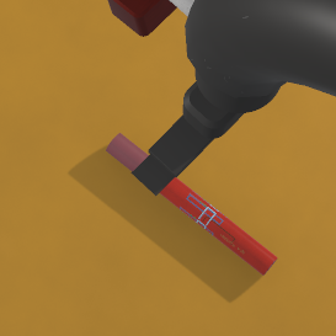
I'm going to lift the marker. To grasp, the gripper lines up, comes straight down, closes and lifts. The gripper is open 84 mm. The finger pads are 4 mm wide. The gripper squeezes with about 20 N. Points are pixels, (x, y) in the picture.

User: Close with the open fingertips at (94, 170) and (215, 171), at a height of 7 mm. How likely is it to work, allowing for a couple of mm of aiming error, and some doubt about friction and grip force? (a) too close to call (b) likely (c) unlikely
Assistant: a
